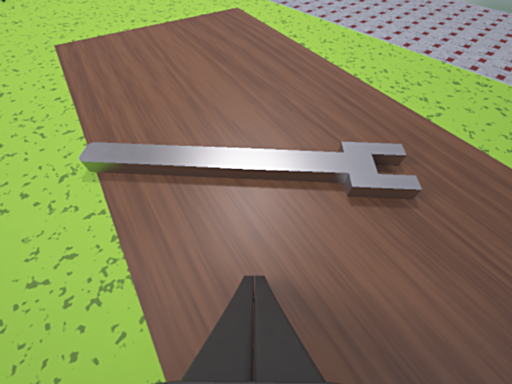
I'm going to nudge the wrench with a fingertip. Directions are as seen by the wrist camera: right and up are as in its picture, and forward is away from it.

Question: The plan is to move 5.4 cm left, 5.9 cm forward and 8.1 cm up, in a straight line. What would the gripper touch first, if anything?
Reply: The wrench
